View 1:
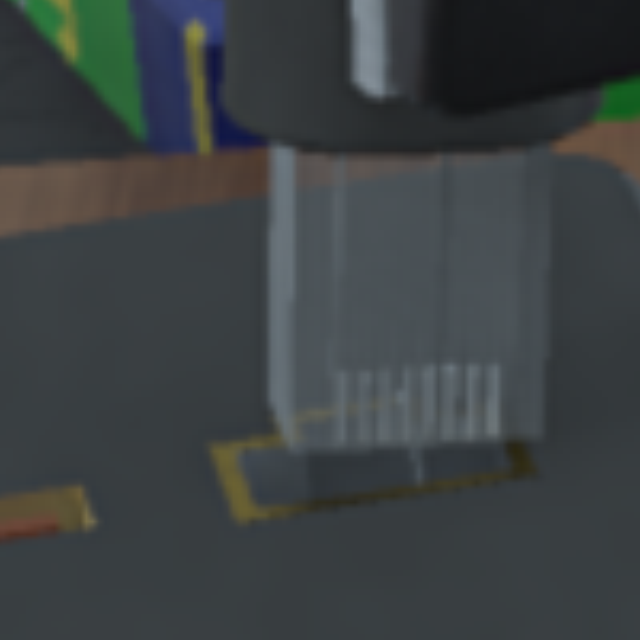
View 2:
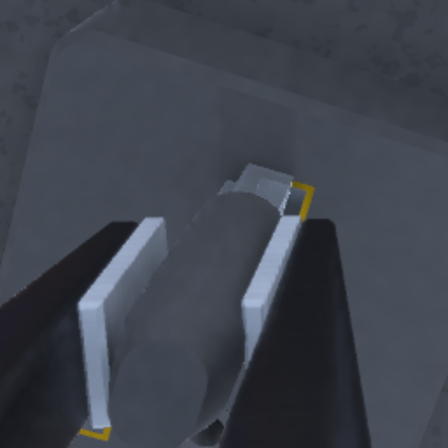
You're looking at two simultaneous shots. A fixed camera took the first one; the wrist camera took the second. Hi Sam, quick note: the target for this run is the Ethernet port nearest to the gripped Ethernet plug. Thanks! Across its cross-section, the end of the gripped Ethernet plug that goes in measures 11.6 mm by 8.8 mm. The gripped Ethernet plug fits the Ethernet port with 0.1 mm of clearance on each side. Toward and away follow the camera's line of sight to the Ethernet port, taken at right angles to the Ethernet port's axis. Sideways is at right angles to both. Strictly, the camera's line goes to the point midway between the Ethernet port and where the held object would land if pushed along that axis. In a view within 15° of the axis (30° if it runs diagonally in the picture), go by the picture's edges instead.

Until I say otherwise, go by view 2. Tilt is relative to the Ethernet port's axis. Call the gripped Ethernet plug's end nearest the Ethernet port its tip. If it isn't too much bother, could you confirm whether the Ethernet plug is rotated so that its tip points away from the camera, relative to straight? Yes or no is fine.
Yes

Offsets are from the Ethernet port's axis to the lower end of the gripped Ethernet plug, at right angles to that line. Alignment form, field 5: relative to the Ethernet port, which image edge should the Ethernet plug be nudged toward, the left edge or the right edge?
Right edge

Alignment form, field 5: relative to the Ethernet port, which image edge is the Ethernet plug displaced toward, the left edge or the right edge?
Left edge

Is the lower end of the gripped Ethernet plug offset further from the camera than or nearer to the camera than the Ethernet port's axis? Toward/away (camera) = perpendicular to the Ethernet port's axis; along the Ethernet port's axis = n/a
nearer

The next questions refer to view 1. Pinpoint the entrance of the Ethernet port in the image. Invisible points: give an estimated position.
(372, 461)

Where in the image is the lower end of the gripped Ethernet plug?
(403, 421)

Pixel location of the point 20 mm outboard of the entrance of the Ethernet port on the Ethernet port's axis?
(329, 47)

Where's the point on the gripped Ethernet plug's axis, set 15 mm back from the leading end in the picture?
(412, 111)

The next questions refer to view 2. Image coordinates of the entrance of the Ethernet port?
(272, 219)

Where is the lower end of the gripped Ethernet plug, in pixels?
(260, 206)

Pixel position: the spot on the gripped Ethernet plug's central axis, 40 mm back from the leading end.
(174, 366)

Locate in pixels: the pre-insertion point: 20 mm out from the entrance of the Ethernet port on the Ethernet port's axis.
(233, 302)

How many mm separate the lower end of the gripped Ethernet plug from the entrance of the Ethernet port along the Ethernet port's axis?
0.8 mm

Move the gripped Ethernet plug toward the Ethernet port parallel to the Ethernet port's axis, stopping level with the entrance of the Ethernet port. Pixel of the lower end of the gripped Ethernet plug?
(261, 203)

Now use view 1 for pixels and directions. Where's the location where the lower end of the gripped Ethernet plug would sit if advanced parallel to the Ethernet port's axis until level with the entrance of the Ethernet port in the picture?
(405, 436)

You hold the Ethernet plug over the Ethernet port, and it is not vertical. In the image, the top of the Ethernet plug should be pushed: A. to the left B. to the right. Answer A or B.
A

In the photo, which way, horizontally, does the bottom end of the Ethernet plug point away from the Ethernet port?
Left
